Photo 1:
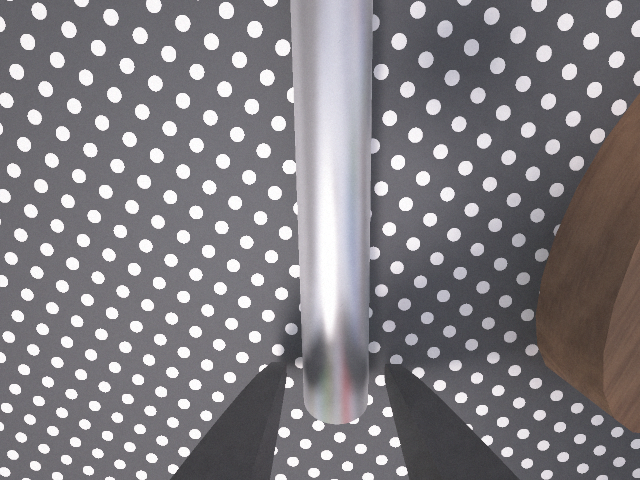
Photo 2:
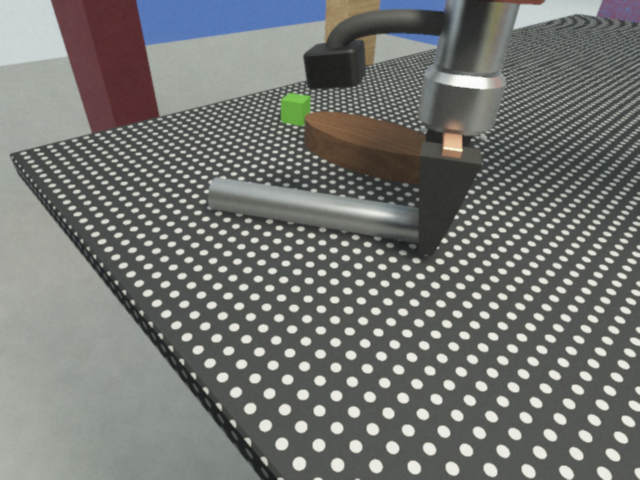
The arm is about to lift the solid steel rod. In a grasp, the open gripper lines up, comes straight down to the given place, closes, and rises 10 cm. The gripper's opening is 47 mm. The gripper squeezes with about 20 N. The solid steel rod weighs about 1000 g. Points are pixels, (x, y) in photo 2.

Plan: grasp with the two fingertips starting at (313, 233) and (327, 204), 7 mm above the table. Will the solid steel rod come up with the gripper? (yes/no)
yes

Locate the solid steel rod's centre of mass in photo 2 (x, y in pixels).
(322, 210)
